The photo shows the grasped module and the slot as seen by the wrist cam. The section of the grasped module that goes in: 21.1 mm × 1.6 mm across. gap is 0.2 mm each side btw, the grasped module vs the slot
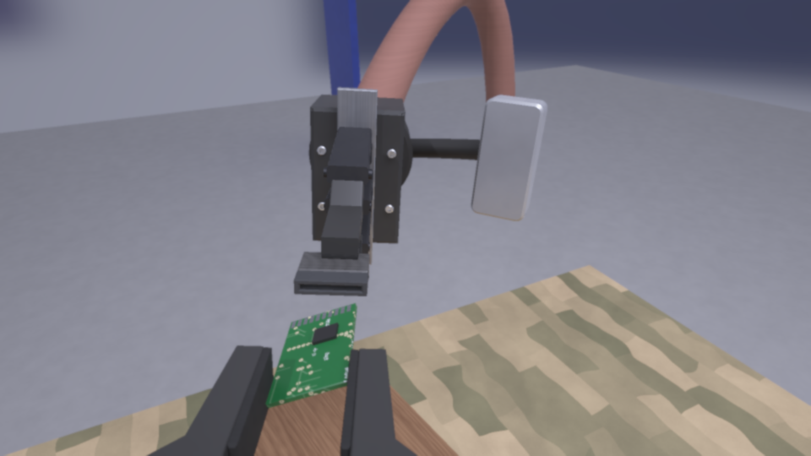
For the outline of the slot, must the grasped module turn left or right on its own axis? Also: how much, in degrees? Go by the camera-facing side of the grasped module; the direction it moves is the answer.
right, 21.0 degrees
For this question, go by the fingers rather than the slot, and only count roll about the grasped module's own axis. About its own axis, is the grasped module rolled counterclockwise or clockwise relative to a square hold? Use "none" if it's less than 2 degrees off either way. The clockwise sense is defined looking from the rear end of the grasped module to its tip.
counterclockwise
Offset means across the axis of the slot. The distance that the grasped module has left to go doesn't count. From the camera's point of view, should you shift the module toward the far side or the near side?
The far side
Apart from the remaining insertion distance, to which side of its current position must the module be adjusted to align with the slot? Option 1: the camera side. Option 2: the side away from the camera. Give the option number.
2
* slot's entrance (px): (330, 288)
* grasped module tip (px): (324, 314)
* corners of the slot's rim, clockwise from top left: (299, 285), (361, 287), (361, 291), (299, 290)
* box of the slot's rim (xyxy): [299, 285, 361, 291]
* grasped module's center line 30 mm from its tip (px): (310, 379)
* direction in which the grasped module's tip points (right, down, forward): [-0.04, -0.39, 0.92]
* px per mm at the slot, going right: 2.9
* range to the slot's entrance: 17.3 cm
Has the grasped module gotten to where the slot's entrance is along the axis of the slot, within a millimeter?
no
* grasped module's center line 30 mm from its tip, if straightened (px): (310, 379)
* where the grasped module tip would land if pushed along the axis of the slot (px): (330, 283)
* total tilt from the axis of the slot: 0.0 degrees
